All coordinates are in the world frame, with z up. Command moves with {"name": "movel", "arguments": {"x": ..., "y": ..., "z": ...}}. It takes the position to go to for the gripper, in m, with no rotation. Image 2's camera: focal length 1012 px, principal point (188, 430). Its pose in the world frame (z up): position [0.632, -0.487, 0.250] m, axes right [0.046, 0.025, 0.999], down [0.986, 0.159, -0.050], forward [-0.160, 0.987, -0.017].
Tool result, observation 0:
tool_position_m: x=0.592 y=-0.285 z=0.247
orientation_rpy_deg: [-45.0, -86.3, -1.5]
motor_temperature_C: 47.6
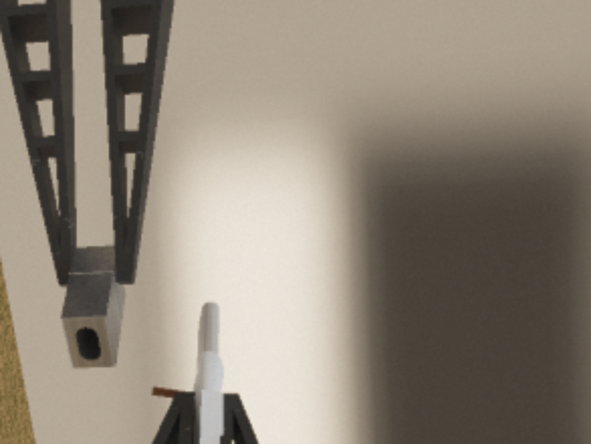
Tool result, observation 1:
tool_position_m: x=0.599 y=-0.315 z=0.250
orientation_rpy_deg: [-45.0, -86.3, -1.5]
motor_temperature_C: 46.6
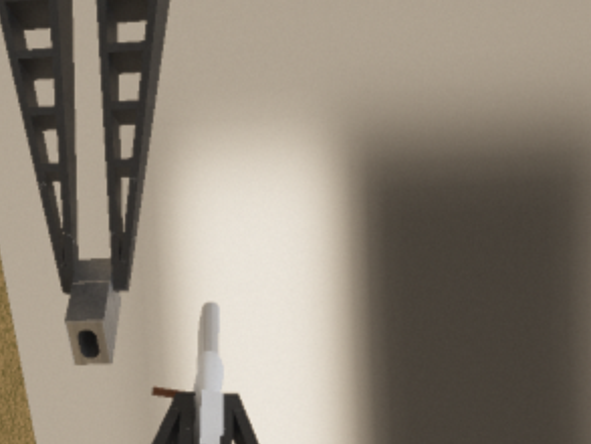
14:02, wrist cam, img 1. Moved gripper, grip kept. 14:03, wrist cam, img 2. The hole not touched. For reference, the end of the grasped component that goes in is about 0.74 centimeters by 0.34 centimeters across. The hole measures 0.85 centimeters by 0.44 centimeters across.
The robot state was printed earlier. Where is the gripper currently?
x=0.599 y=-0.315 z=0.250
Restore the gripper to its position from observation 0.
{"name": "movel", "arguments": {"x": 0.592, "y": -0.285, "z": 0.247}}
